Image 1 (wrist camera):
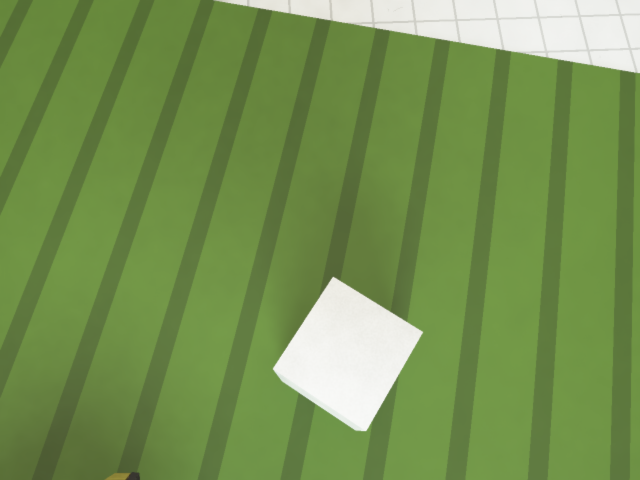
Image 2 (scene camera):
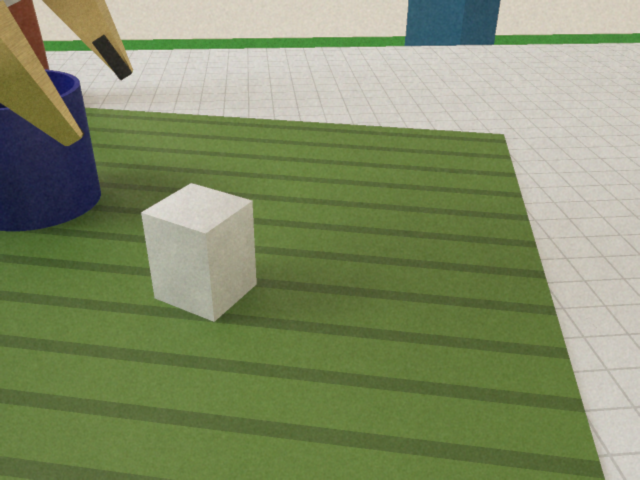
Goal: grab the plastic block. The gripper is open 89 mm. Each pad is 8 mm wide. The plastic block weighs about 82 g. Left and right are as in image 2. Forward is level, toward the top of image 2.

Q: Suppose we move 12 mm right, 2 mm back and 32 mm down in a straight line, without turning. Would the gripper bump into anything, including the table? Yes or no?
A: No
